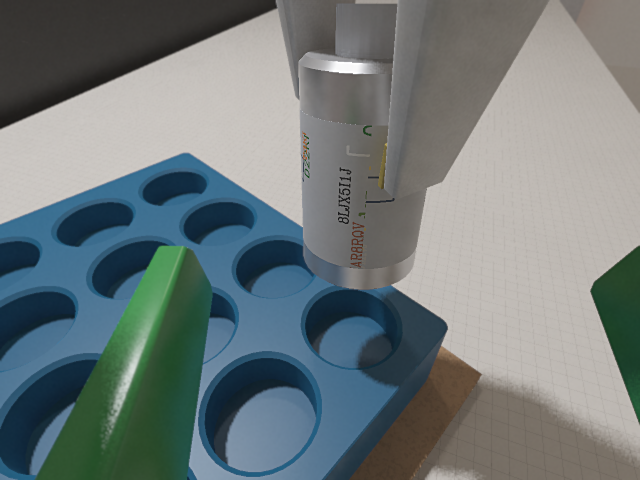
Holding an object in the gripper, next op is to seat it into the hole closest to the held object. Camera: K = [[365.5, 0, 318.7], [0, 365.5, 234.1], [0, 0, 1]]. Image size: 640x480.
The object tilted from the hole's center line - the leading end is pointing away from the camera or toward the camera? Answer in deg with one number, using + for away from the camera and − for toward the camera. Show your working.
Leading end at (358, 257)
50 mm back along its center line: (367, 126)
If it were straight, that would be at (371, 136)
The difference has a component of 11.6 px away from the camera
At about 1.49 px/mm, that's 11.6 / 1.49 = 7.8 mm
Its rear end leans asin(7.8 / 50) = 9° that way, so its leading end points toward the camera
Final answer: -9

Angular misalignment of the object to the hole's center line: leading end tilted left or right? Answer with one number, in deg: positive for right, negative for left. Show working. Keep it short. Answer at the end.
Leading end at (358, 257)
50 mm back along its center line: (367, 126)
If it were straight, that would be at (371, 136)
The difference has a component of 5.1 px left
At about 3.35 px/mm, that's 5.1 / 3.35 = 1.5 mm
Its rear end leans asin(1.5 / 50) = 2° that way, so its leading end points right
Final answer: 2
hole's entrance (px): (351, 322)
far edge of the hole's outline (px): (355, 287)
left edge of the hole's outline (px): (305, 316)
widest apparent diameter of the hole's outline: 94 px
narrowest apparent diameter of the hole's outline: 78 px
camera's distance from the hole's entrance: 17.3 cm
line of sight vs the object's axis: 54°
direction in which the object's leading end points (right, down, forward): [0.00, 0.84, 0.54]
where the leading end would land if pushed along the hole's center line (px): (350, 322)
